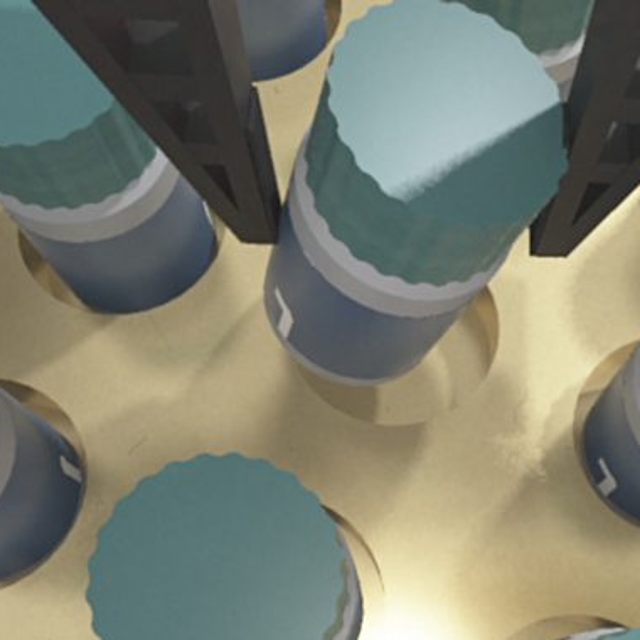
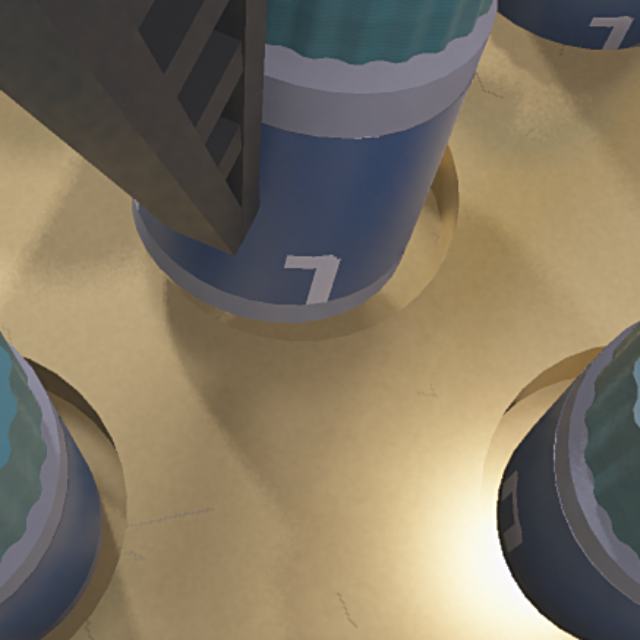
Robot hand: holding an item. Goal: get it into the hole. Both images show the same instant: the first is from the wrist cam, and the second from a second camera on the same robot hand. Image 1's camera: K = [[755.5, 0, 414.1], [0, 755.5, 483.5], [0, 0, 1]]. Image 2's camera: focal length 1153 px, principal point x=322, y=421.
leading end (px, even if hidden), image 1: x=350, y=306

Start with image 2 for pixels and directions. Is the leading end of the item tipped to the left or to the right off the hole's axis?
left

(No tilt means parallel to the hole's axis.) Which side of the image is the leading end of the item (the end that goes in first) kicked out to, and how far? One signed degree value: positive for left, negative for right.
6.3°

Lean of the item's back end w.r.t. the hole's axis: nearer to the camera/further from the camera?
further

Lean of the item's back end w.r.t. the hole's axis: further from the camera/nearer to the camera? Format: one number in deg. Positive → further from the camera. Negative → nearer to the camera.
14.9
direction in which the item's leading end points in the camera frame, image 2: [-0.18, 0.50, 0.85]
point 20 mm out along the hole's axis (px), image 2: x=309, y=81
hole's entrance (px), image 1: x=394, y=325

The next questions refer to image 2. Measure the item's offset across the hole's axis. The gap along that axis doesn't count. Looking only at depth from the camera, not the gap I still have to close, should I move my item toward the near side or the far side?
Toward the far side.

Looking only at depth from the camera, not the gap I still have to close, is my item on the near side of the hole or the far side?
It's on the near side.
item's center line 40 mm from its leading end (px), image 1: x=440, y=136

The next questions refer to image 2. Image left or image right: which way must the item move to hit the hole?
Image right
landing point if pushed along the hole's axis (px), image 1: x=352, y=320
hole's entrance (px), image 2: x=299, y=188
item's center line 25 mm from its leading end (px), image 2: x=314, y=17
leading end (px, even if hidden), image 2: x=269, y=221
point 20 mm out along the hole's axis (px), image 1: x=395, y=256
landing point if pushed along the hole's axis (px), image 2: x=268, y=240

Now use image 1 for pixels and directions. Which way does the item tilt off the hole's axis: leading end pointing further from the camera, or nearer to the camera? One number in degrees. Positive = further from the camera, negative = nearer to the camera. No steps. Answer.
2.2

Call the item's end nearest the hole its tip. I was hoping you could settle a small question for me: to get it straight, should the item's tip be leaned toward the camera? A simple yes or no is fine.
Yes
